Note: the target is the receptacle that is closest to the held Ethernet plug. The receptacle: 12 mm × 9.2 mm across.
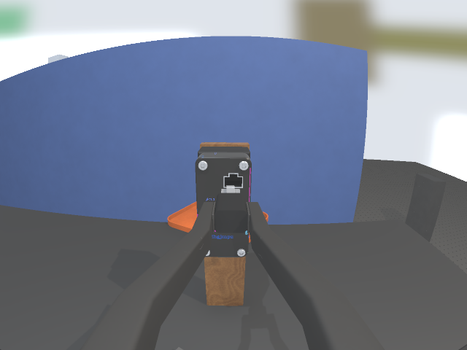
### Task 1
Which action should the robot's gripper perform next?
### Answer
Move the held Ethernet plug 2.1 mm right and 4.2 mm closer to the camera. Then push it straight in.
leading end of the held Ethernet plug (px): (230, 193)
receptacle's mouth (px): (233, 182)
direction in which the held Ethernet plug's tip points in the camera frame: [0.00, -0.28, 0.96]
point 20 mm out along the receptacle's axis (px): (233, 191)
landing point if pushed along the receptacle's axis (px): (230, 188)
